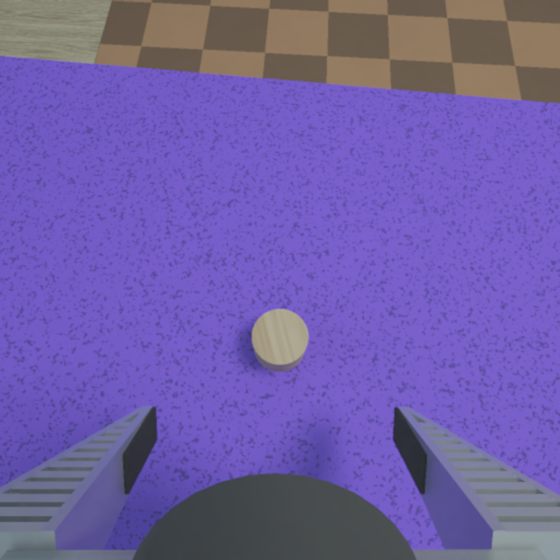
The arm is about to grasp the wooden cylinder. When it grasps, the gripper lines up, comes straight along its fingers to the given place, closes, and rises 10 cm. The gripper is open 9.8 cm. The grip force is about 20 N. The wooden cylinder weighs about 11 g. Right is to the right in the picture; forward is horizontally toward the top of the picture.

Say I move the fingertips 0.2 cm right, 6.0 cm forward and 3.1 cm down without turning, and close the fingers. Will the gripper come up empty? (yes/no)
yes

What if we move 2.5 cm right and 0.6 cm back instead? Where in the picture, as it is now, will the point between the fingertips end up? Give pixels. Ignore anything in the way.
[336, 437]

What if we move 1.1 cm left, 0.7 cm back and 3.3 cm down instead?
[252, 441]
